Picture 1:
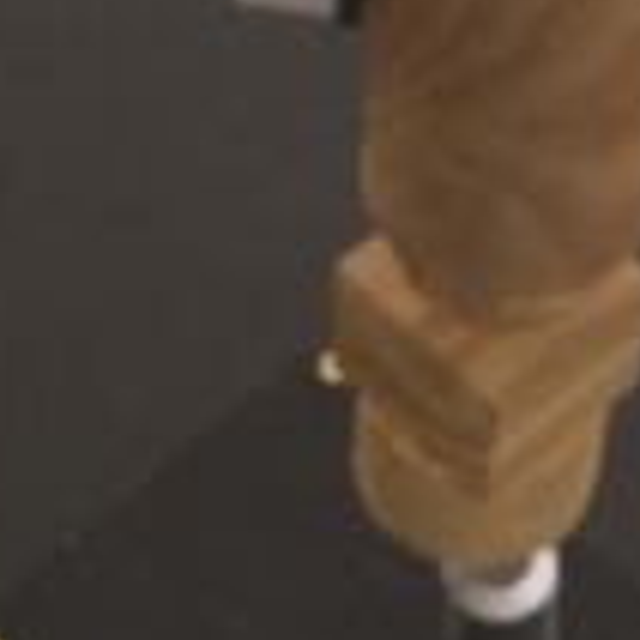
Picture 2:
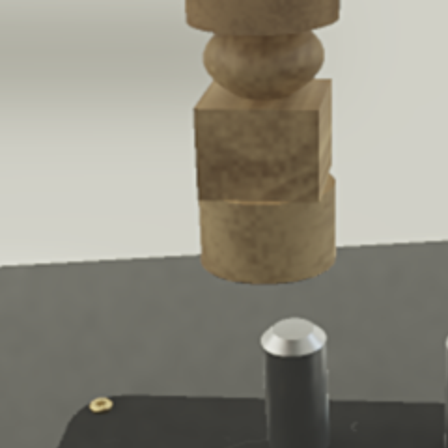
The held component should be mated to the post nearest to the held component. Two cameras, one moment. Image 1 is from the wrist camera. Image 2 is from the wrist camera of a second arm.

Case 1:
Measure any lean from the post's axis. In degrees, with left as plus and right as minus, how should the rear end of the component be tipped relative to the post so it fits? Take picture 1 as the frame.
+6°
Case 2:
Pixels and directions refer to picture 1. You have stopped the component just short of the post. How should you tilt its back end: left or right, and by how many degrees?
Left, 6°
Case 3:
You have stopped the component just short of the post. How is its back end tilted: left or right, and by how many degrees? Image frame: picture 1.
Right, 6°
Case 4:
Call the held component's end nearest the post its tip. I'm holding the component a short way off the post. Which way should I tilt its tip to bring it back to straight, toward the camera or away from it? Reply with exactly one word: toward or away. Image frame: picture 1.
away
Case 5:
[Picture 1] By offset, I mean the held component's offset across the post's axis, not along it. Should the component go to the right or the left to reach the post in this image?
The right
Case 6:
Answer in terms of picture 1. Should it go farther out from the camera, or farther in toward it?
Farther in toward the camera, 3.2 mm.
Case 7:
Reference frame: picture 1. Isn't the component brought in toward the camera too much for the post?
No
